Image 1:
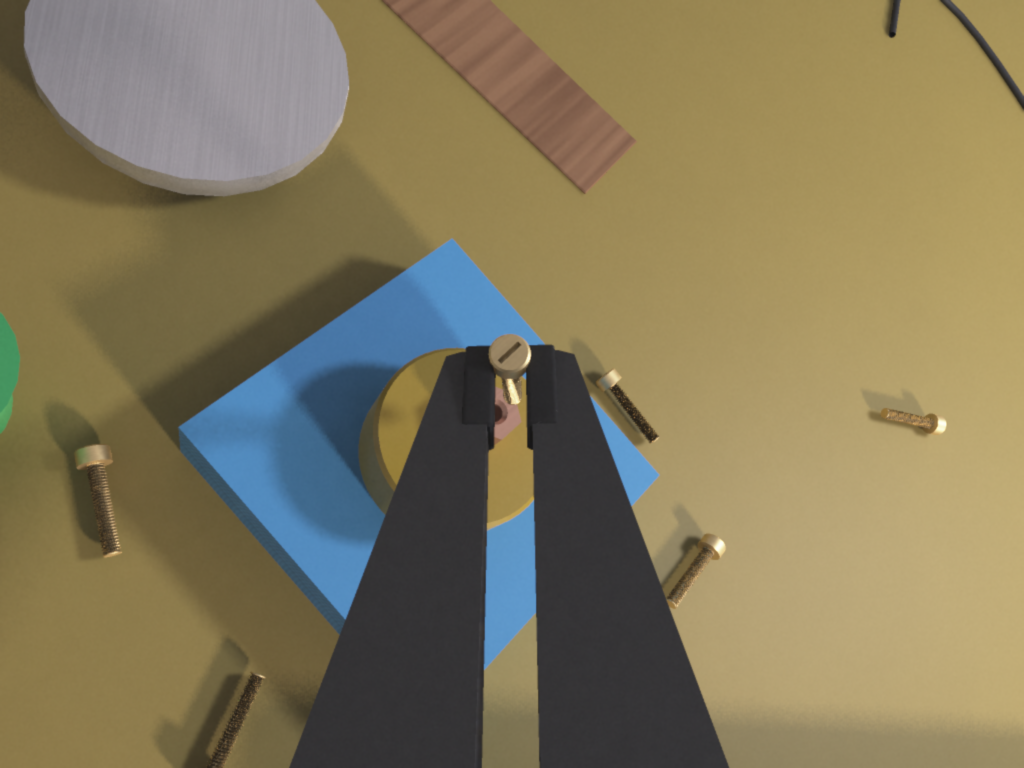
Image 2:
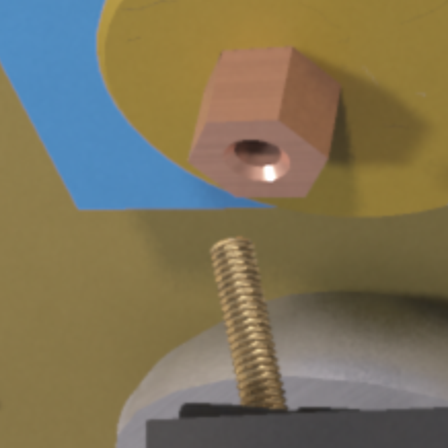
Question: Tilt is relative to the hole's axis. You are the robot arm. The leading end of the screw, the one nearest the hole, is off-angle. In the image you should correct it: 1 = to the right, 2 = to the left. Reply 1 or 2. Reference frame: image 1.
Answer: 2
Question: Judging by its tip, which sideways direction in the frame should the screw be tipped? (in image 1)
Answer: Left
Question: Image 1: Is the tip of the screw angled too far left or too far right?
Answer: Too far right
